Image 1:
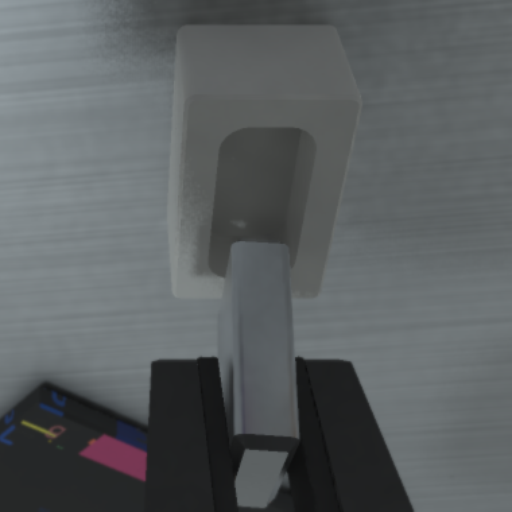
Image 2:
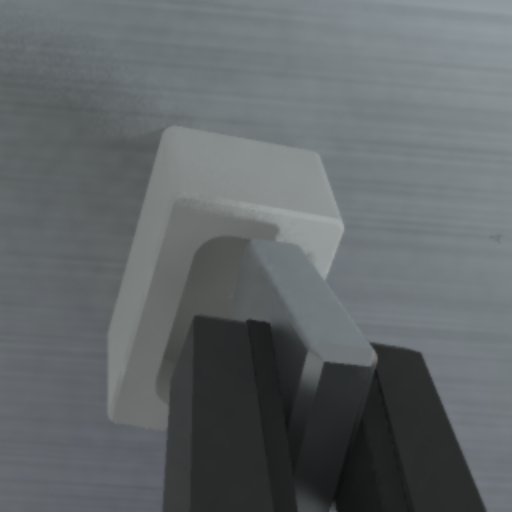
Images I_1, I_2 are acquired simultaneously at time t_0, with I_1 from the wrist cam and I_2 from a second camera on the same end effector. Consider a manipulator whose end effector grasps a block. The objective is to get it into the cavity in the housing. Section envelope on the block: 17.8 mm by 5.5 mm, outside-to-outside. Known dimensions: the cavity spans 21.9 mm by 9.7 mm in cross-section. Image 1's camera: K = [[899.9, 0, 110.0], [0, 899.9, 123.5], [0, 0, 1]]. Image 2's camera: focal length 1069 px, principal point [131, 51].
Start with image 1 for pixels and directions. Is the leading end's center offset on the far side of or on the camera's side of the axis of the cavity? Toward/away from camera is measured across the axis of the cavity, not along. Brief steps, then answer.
Image 1: leading end at [250, 278], cavity at [259, 208]
Image 2: leading end at [251, 325], cavity at [221, 328]
Let g be the gap along the axis, d the offset away from image 1's camera, and s the offset to the right in image 1
s ≈ -2.1 mm
In image 1 it looks 7.0 mm out along the axis: 0.7 g + 0.71 d + 0.01 s = 7.0
In image 2 it looks 0.1 mm out along the axis: 0.65 g - 0.75 d - 0.12 s = 0.1
Solving: g = 5.2 mm, d = 4.7 mm
So: Far side
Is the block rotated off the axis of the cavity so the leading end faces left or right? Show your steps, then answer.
Leading end at [250, 278]
20 mm back along its center line: [255, 476]
If it were straight, that would be at [278, 454]
The difference has a component of 27.5 px left
At about 11.43 px/mm, that's 27.5 / 11.43 = 2.4 mm
Its rear end leans asin(2.4 / 20) = 7° that way, so its leading end points right
So: Right
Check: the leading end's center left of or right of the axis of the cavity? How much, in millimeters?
Left, 2.1 mm
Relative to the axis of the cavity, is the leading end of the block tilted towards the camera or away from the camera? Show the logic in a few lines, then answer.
If it were straight, the block would be seen about 49° from end-on
It's seen about 61° from end-on
Its rear end leans 61 - 49 = 12° away from the camera, so its leading end points towards the camera
So: Towards
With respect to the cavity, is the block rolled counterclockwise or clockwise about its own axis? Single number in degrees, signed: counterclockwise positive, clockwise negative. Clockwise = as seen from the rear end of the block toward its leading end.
0
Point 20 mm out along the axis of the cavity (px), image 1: [289, 368]
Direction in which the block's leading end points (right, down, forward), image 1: [0.07, -0.78, 0.62]
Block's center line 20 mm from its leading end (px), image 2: [319, 455]
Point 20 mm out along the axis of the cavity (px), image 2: [245, 491]
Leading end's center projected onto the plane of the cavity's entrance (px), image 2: [245, 289]
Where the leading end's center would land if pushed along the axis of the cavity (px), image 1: [244, 242]
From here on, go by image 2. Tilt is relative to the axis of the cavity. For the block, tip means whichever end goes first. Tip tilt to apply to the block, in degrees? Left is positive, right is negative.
-9°
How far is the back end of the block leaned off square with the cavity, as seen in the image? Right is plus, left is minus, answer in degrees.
9°
